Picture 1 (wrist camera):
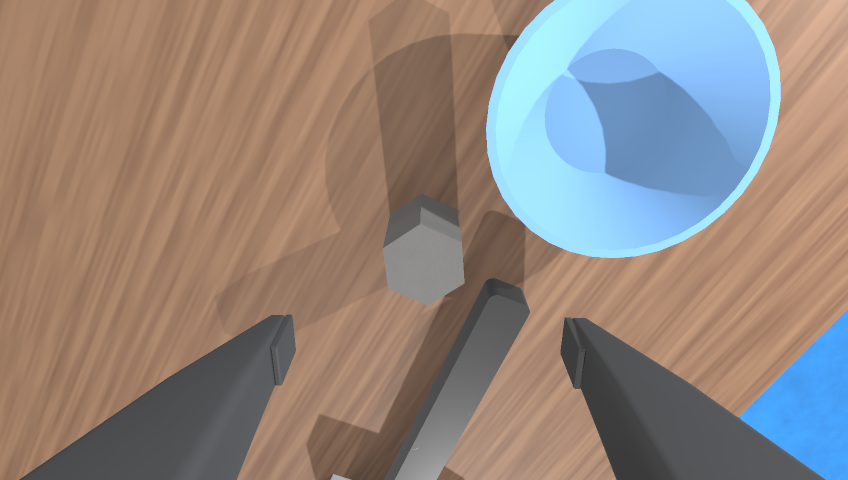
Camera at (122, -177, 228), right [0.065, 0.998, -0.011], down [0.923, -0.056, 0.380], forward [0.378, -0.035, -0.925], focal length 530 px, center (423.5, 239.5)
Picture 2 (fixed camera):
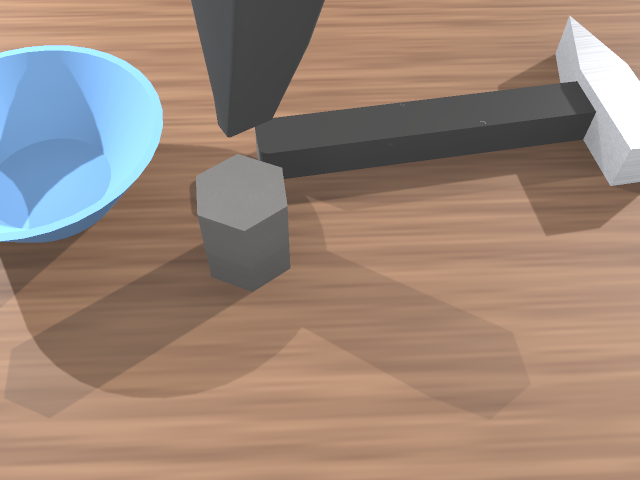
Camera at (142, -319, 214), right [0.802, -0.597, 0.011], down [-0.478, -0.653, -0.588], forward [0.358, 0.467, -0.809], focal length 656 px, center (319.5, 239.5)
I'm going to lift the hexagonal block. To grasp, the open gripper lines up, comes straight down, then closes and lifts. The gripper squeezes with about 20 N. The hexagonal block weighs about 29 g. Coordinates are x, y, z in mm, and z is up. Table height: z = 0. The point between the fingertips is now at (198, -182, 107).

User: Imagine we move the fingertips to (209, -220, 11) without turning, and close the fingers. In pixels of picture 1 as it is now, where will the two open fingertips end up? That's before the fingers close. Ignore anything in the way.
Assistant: (265, 241) and (424, 243)

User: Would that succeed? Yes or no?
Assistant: No

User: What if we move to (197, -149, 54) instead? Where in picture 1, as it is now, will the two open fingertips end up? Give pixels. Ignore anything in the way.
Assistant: (420, 245) and (620, 247)

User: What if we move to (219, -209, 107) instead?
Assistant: (210, 401) and (461, 404)
